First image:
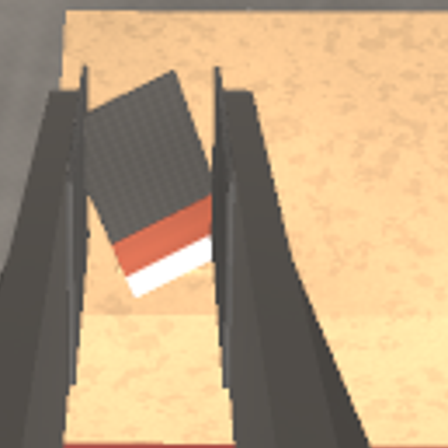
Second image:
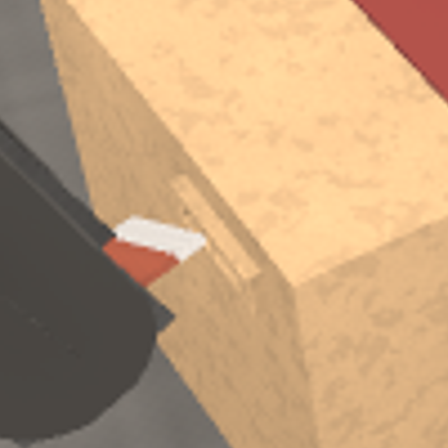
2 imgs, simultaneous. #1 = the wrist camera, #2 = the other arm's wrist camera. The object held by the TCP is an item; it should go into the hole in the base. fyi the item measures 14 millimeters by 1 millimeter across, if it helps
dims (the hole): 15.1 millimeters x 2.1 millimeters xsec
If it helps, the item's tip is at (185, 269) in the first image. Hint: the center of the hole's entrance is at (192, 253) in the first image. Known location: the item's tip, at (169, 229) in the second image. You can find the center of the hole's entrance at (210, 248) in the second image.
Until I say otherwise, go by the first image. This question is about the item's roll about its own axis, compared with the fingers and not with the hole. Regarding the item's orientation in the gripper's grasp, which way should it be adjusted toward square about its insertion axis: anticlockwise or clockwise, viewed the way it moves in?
Clockwise
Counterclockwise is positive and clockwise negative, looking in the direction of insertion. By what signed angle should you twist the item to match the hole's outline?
-22°
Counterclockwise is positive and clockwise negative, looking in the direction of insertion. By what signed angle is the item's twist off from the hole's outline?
+22°
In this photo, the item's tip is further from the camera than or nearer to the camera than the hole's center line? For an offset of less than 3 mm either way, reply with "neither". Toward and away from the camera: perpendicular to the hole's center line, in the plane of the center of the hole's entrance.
nearer
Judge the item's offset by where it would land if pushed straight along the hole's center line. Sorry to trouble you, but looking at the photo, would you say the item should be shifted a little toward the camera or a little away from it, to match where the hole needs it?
away
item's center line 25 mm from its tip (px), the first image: (128, 127)
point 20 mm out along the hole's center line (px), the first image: (197, 140)
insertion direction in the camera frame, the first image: [0.02, 0.69, 0.72]
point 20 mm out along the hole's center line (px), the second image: (48, 321)
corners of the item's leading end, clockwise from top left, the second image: (132, 216), (203, 234), (207, 242), (136, 224)
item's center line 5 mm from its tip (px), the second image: (134, 253)
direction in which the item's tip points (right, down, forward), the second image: [0.68, -0.57, 0.46]
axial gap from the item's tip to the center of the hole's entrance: 4.6 mm
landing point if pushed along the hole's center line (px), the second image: (206, 212)
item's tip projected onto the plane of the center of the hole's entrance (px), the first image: (184, 293)
